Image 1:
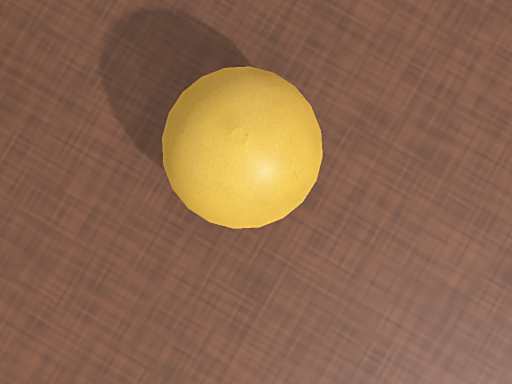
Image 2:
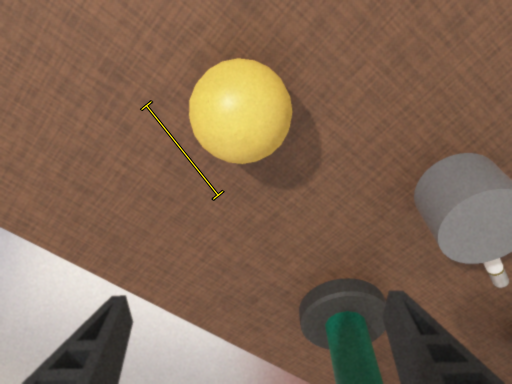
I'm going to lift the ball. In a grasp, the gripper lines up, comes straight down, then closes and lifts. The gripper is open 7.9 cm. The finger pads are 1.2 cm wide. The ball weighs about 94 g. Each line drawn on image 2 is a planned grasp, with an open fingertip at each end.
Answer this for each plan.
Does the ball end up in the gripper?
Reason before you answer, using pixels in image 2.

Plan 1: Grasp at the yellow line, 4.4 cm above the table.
Open fingertips: (146, 105) and (218, 195)
Way in: clear.
Between the pads: nothing. They close 0.7 cm to the side of it.
Answer: No
